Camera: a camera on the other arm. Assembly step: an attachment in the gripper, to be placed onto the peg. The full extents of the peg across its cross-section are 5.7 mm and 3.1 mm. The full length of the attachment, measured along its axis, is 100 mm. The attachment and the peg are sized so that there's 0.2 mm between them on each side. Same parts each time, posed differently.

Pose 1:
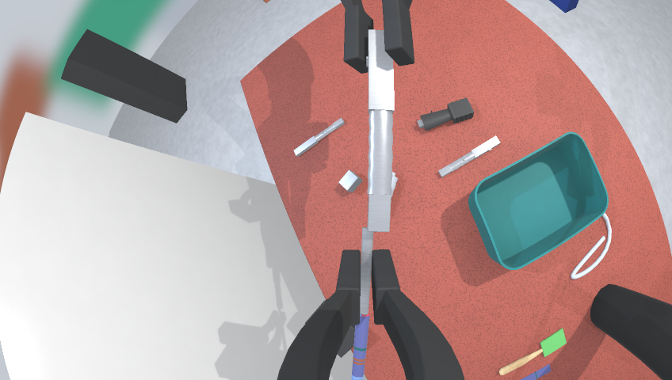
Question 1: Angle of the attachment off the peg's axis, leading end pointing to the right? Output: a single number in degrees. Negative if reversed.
0
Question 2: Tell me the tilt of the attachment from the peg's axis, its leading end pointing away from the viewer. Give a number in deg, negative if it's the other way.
0
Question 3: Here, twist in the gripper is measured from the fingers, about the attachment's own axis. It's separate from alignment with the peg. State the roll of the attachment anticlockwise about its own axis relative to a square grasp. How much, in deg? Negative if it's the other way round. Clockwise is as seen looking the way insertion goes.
31
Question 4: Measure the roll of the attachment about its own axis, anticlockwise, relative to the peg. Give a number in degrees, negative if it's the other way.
16
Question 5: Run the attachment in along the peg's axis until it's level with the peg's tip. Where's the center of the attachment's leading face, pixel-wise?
(378, 230)
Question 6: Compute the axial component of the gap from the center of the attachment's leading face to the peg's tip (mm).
0.1

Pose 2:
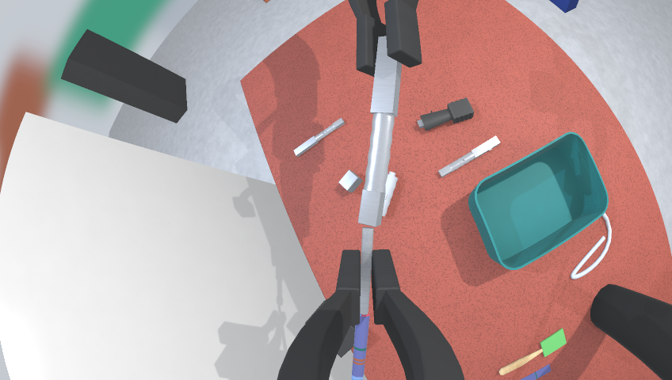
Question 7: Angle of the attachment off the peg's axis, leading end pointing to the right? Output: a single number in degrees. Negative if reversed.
-6
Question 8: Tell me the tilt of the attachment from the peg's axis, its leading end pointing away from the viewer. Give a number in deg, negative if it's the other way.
2
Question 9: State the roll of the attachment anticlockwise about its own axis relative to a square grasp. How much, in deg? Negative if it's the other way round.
22
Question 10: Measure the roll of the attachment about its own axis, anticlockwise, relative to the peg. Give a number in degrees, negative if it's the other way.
-11
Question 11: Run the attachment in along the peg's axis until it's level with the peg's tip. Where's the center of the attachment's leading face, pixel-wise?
(369, 226)
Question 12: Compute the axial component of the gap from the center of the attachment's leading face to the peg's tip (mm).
1.3

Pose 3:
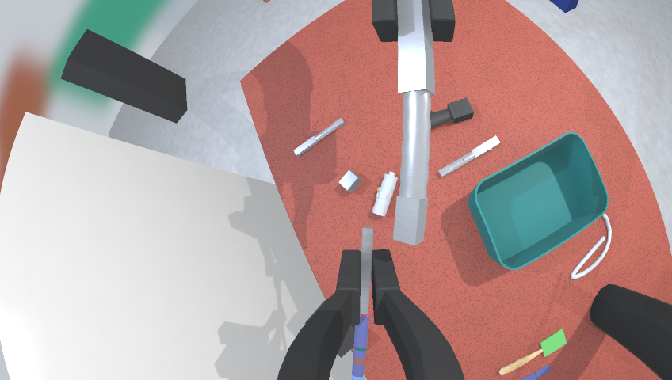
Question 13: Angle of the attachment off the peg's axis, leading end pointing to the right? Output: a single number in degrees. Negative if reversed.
-2
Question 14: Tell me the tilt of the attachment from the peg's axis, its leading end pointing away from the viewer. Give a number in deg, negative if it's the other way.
5
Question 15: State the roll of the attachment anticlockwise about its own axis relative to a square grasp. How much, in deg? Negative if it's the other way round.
-27
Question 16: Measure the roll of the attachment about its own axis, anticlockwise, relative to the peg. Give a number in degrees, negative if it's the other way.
-27
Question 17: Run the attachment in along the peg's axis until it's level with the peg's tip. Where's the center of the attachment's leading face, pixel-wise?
(407, 242)
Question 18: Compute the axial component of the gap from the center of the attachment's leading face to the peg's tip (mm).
0.6

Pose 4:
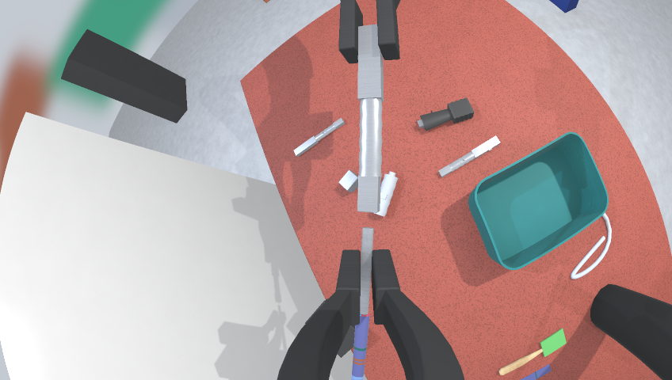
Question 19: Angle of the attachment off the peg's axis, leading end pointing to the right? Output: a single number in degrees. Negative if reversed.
0
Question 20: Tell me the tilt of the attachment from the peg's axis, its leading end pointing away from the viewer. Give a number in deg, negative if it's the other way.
0
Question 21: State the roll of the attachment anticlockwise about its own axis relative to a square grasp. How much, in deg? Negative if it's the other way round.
0
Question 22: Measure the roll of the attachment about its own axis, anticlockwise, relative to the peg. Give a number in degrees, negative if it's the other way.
0
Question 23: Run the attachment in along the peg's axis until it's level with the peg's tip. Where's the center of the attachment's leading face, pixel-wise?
(368, 227)
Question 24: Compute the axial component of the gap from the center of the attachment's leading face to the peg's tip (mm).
8.1
